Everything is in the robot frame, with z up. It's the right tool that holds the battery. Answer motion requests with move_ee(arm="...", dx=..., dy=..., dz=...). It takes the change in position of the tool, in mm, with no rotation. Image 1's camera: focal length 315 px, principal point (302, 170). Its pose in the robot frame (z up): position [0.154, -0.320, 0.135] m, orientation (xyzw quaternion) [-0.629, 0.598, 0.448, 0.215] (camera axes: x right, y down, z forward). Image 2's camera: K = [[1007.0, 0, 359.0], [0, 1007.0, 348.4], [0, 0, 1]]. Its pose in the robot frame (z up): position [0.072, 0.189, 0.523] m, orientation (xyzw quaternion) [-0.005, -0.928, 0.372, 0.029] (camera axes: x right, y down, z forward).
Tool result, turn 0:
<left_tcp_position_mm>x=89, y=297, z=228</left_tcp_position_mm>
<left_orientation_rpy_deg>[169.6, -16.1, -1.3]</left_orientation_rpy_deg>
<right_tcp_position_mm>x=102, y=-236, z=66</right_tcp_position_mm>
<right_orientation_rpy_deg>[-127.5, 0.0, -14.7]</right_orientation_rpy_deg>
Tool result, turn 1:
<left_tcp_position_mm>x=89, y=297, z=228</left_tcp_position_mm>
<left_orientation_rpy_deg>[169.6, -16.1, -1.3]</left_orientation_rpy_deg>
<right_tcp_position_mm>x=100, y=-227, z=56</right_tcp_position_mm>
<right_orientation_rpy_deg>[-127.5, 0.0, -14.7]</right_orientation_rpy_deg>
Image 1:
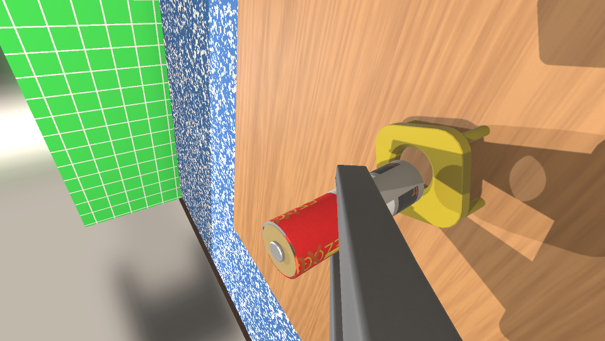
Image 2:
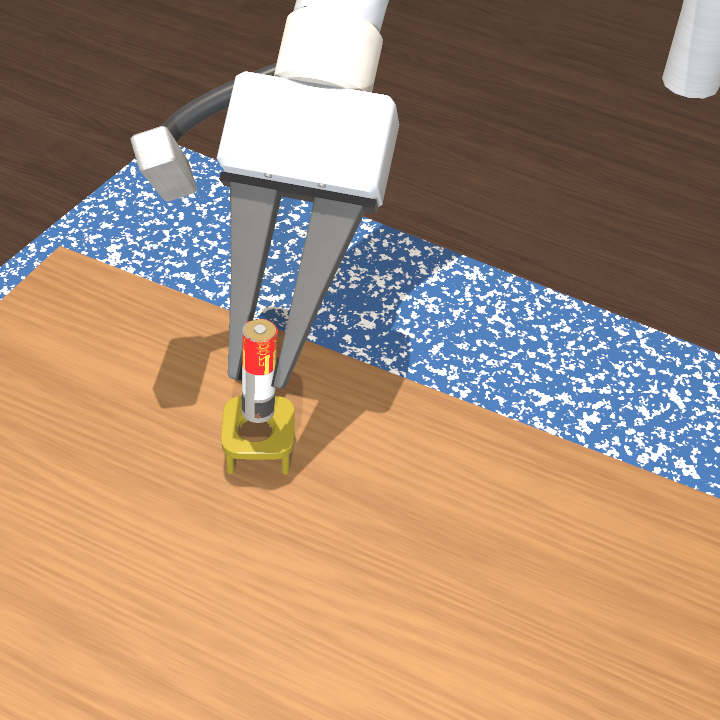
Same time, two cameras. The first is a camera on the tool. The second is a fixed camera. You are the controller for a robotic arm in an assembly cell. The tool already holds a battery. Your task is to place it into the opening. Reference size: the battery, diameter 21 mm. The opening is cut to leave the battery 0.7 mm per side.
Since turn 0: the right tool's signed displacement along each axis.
x=-2, y=9, z=-10
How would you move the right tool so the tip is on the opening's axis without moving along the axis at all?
move_ee(arm="right", dx=2, dy=4, dz=0)
